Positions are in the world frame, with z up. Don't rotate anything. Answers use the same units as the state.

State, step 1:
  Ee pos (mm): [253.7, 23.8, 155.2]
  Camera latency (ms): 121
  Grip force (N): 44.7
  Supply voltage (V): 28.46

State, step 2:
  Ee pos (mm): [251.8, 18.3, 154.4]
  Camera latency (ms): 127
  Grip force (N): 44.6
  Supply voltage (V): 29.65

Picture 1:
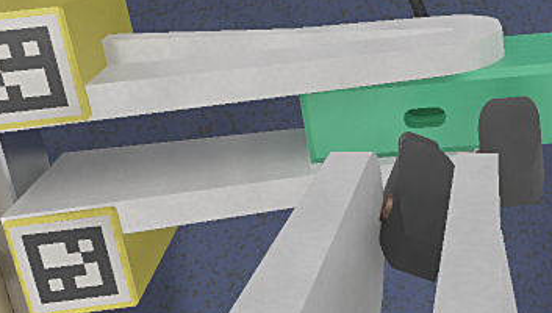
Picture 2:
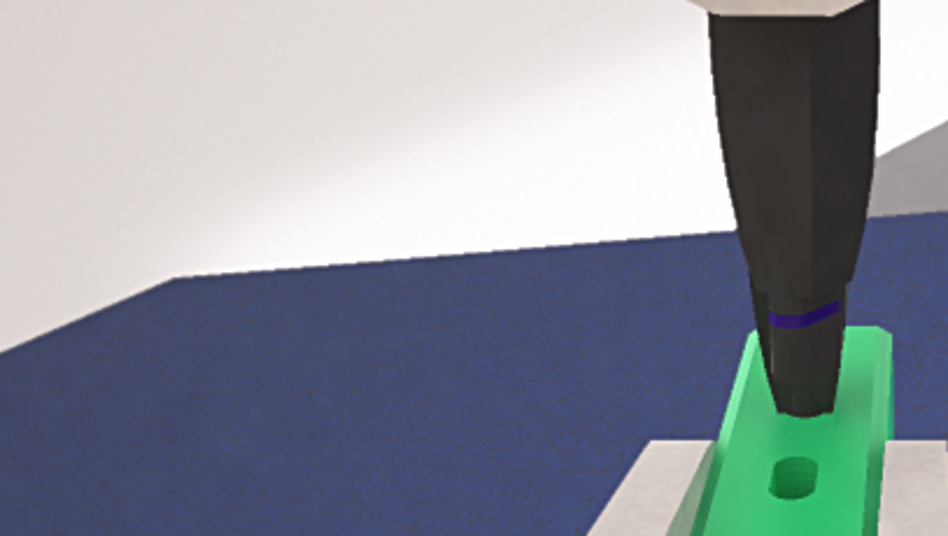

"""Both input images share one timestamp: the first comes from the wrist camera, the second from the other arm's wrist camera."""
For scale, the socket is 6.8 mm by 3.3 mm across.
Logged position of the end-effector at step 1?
[253.7, 23.8, 155.2]
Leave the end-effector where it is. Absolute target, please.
[251.8, 18.3, 154.4]
